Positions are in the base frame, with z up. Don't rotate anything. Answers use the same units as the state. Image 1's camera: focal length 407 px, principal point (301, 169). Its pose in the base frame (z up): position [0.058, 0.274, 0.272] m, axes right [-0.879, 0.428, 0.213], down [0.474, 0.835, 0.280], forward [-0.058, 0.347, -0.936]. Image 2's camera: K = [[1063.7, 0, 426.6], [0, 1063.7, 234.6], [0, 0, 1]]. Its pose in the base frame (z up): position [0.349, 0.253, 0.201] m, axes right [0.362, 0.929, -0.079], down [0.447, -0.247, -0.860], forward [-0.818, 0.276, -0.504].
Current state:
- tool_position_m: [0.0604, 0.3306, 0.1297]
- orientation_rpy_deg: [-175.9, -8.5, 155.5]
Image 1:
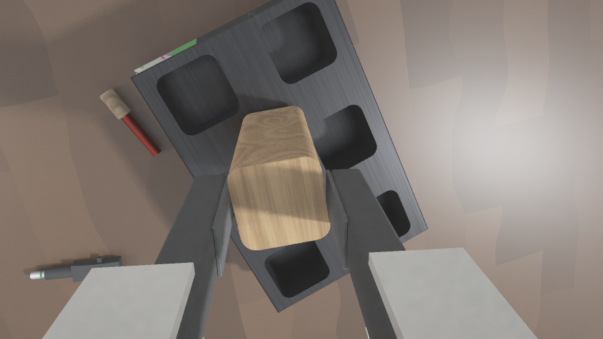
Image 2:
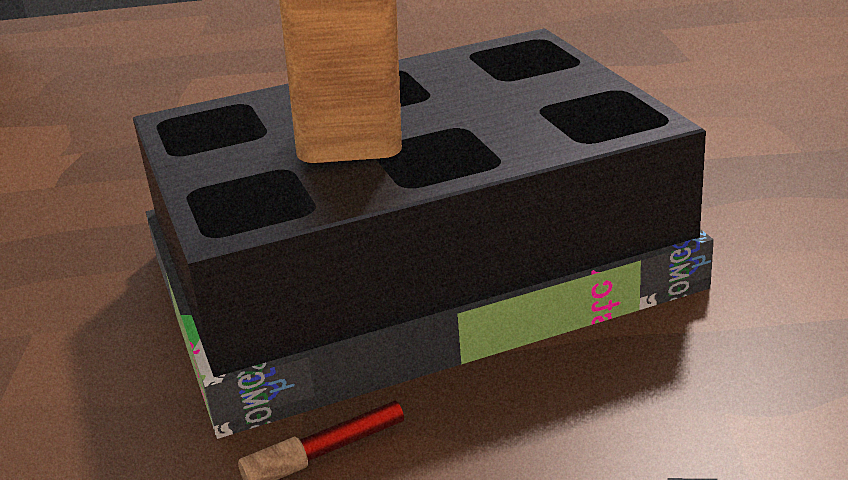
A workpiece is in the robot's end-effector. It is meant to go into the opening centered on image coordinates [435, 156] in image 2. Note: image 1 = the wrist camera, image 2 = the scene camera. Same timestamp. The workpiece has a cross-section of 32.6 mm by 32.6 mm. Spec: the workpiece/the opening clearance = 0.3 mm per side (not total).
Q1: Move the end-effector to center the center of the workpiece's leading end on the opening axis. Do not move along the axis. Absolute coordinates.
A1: [0.0851, 0.3504, 0.1297]

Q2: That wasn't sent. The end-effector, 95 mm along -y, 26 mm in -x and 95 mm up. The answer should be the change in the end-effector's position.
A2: [-0.0260, -0.0950, 0.0950]
